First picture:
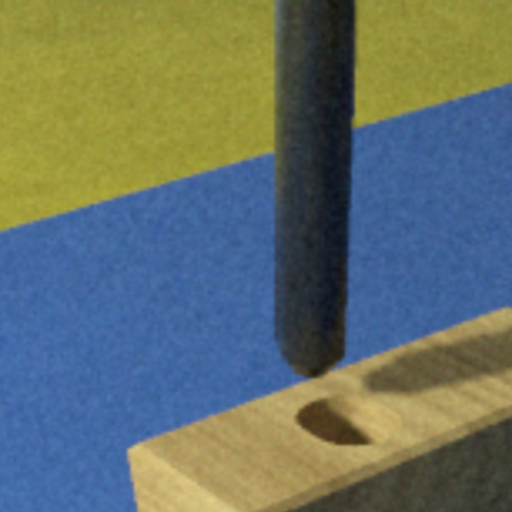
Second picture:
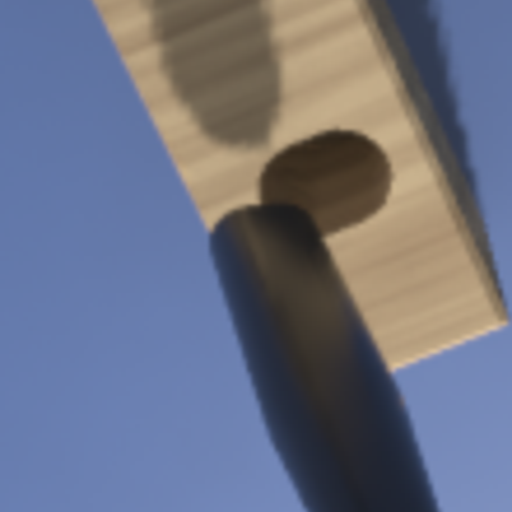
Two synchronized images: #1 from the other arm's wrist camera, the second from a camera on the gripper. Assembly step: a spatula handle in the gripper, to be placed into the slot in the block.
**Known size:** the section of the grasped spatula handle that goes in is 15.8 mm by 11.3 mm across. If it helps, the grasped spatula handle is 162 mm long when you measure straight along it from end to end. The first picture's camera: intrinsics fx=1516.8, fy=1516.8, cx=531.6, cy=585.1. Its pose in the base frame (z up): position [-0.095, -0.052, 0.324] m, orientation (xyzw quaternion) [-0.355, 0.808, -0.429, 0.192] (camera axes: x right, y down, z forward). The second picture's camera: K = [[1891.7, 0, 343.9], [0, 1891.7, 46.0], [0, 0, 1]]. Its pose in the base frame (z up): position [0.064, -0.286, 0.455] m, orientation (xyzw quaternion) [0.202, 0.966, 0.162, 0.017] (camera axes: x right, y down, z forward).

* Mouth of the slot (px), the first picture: (347, 419)
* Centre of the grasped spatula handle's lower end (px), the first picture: (309, 363)
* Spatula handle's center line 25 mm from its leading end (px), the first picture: (311, 234)
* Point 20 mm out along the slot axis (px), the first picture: (339, 312)
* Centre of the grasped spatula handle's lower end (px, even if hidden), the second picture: (261, 232)
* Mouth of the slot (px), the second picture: (325, 184)
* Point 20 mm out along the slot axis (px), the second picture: (328, 242)
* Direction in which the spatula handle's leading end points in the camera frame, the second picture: [-0.18, -0.25, 0.95]
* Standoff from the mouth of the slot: 7.3 mm
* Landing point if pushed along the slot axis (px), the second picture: (261, 211)
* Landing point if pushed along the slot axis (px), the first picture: (312, 400)
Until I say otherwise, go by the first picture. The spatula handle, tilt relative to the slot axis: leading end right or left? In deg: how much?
5.6° left
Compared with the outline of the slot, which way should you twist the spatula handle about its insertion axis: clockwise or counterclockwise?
Twist it counterclockwise.
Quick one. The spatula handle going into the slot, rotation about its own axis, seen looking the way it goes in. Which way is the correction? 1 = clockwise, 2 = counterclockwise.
2
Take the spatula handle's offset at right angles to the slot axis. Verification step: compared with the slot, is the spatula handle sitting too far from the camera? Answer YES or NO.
YES
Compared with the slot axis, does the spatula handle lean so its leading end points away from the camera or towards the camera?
Away
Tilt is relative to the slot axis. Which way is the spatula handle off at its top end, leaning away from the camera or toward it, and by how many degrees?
Toward the camera, 7.6°
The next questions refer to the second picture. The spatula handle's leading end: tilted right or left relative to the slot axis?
Left
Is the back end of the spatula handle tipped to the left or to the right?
right
